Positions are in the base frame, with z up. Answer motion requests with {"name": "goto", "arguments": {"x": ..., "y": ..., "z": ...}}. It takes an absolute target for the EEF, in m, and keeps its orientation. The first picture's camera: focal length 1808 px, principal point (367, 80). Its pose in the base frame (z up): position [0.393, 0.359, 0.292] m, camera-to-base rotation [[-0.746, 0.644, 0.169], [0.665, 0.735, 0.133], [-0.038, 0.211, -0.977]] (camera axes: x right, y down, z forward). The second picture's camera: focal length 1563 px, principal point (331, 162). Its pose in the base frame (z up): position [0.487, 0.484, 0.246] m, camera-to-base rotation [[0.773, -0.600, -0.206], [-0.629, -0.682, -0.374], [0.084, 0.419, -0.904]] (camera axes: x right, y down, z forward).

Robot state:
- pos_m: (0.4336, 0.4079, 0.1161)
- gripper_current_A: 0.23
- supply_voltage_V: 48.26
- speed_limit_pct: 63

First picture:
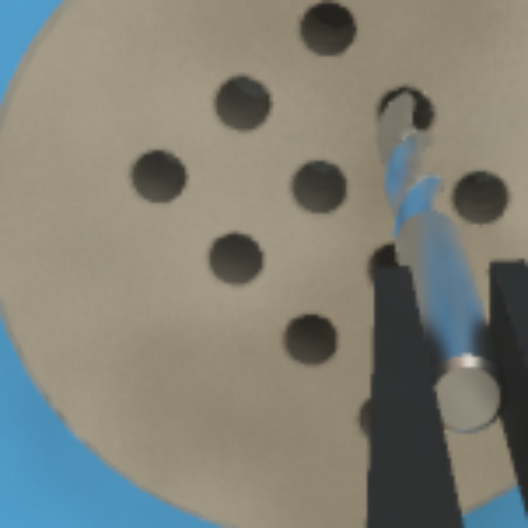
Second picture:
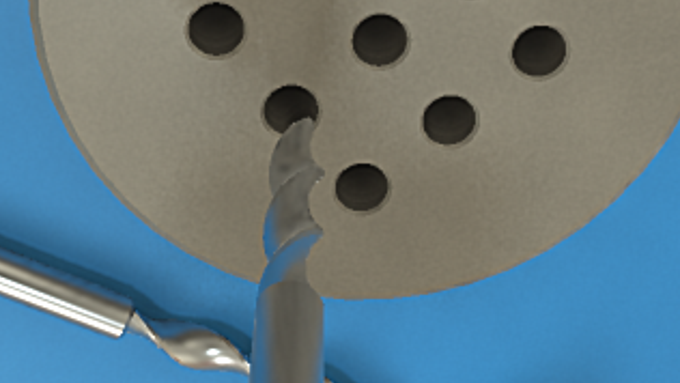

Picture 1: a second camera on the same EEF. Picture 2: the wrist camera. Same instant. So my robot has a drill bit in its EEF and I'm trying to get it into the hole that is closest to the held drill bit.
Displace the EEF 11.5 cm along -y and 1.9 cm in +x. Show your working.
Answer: Now at (0.4336, 0.4079, 0.1161)
Move by (0.0190, -0.1150, 0.0000)
x: 0.4336 + 0.0190 = 0.4526
y: 0.4079 - 0.1150 = 0.2929
z: 0.1161 + 0.0000 = 0.1161
Answer: {"name": "goto", "arguments": {"x": 0.4526, "y": 0.2929, "z": 0.1161}}

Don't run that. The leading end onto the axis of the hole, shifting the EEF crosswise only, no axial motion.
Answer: {"name": "goto", "arguments": {"x": 0.4340, "y": 0.4094, "z": 0.1161}}
